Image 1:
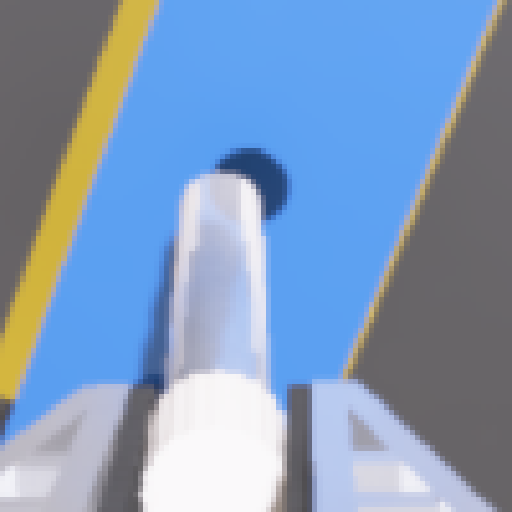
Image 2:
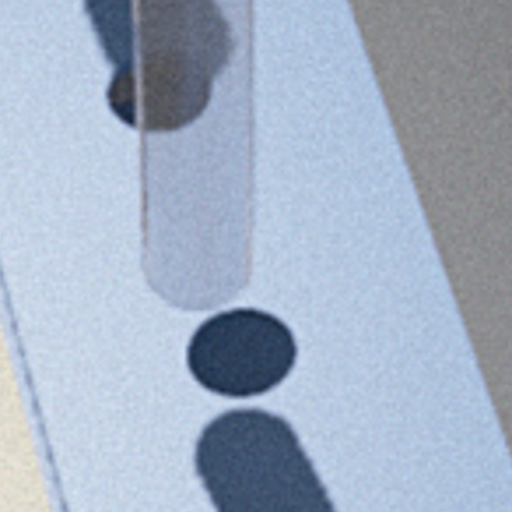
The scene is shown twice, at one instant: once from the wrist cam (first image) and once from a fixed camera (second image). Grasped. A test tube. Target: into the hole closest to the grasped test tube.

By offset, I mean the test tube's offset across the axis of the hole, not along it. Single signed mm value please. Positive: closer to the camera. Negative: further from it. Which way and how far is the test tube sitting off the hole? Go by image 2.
0.8
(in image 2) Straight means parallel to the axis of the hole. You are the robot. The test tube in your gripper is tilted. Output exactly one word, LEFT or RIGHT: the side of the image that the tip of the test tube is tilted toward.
LEFT
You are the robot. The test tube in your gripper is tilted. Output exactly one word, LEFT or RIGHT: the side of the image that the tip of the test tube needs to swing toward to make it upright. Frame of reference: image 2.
RIGHT
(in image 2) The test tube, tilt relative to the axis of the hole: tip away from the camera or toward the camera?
Away
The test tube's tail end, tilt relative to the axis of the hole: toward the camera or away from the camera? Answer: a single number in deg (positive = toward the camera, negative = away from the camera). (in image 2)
2
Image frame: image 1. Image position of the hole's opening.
[249, 187]
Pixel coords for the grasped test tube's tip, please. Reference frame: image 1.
[220, 208]
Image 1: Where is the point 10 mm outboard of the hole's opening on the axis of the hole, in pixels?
[246, 207]
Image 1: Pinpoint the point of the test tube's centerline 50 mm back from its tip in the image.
[217, 380]
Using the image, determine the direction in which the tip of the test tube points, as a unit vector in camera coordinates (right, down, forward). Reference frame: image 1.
[-0.04, -0.43, 0.90]
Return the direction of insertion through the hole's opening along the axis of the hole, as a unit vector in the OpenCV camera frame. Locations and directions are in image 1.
[-0.01, -0.37, 0.93]
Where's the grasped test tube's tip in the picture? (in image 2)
[197, 270]
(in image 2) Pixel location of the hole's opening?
[241, 352]
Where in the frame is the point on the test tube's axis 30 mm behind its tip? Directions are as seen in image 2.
[195, 45]
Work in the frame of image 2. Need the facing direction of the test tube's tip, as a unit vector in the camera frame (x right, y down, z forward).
[-0.12, 0.58, 0.80]
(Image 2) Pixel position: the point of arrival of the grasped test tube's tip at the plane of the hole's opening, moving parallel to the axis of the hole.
[209, 364]
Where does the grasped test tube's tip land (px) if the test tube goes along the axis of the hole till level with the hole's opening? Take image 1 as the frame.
[225, 182]
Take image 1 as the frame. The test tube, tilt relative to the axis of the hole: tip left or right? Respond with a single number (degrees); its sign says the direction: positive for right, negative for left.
-2
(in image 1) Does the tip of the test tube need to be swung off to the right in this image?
Yes.
